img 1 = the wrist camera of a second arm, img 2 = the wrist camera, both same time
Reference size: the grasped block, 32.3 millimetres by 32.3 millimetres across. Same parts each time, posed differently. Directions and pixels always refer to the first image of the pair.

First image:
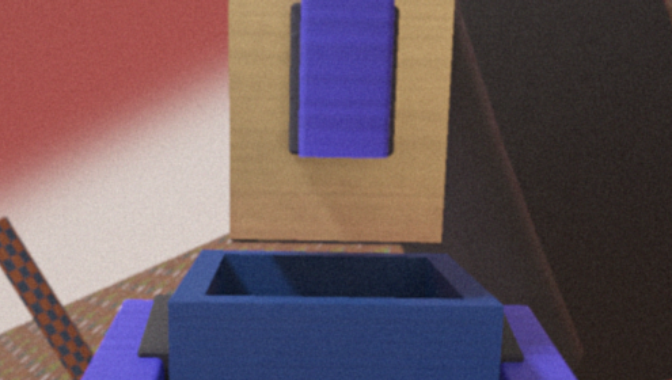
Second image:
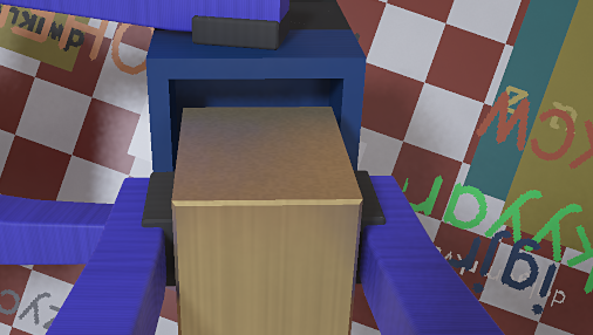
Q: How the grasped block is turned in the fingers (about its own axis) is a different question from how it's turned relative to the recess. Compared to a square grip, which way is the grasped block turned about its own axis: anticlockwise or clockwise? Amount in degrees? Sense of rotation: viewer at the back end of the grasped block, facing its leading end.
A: 0°
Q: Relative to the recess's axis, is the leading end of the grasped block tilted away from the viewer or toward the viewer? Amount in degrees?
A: 0°
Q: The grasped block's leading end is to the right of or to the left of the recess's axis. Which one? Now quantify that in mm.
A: 0.0 mm
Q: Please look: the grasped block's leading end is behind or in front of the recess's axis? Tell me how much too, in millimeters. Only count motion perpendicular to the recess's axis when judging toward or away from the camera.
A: 0.0 mm

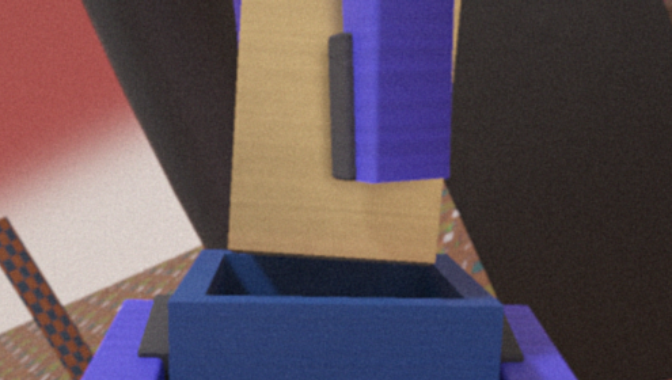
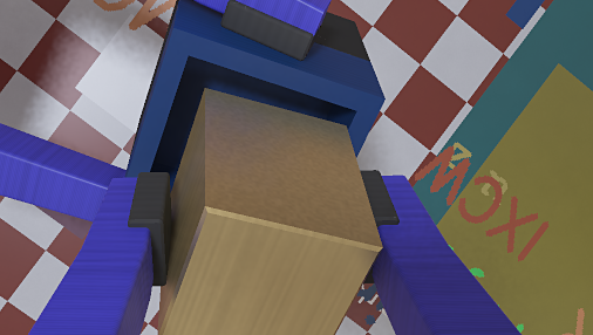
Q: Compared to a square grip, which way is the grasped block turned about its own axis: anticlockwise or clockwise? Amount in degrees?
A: clockwise, 18°
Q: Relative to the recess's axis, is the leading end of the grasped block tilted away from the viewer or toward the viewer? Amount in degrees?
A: toward, 3°
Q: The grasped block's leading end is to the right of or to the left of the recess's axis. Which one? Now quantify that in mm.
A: left, 1.0 mm
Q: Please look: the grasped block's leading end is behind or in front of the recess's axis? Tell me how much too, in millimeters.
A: behind, 1.8 mm

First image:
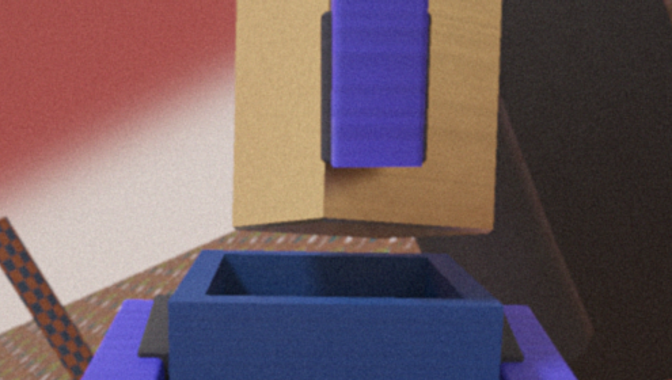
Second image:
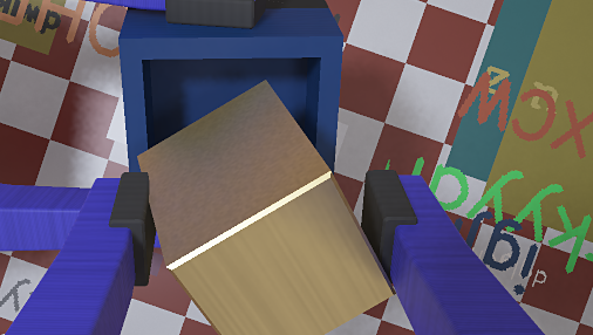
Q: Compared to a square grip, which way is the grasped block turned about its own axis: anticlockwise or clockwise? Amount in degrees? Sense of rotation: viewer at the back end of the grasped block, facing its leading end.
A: anticlockwise, 28°
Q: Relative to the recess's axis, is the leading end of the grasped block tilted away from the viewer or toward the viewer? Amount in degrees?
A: toward, 11°
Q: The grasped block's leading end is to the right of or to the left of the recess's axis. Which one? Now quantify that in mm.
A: right, 4.4 mm
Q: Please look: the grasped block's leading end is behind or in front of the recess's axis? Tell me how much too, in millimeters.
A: behind, 0.6 mm

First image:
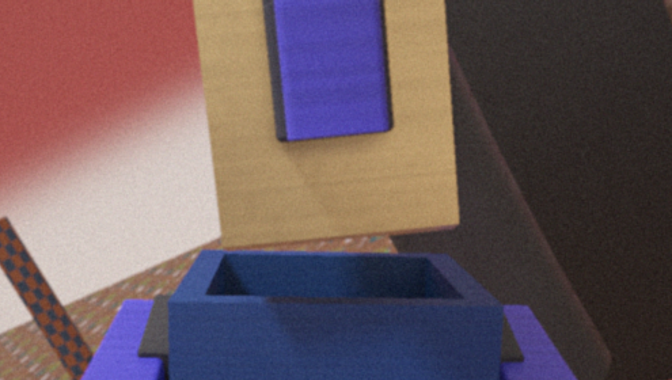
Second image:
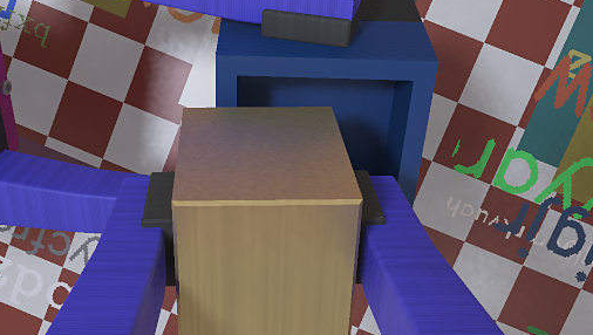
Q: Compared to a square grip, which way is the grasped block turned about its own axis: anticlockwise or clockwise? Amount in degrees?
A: 0°
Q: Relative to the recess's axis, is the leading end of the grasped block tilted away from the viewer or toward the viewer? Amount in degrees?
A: toward, 3°
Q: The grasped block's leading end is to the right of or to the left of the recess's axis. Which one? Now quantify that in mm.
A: right, 0.6 mm
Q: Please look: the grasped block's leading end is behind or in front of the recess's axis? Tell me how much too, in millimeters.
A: in front, 14.6 mm

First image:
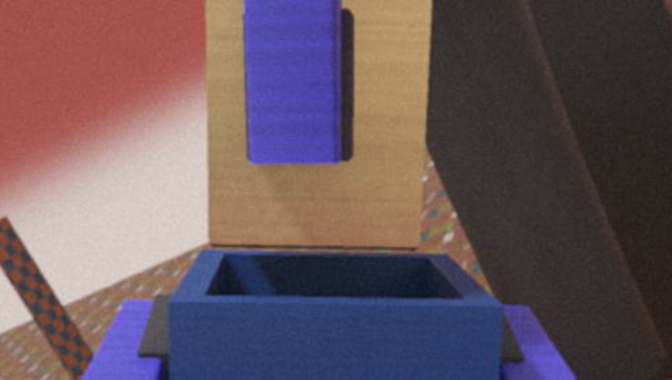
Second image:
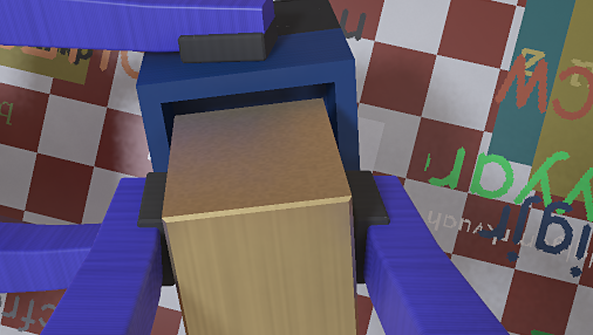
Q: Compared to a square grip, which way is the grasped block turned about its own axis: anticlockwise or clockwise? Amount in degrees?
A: anticlockwise, 7°
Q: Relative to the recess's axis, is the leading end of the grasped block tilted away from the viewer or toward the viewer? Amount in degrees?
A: 0°
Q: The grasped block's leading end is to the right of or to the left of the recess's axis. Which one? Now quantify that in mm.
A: left, 3.3 mm
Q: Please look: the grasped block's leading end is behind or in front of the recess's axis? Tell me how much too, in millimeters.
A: in front, 0.2 mm
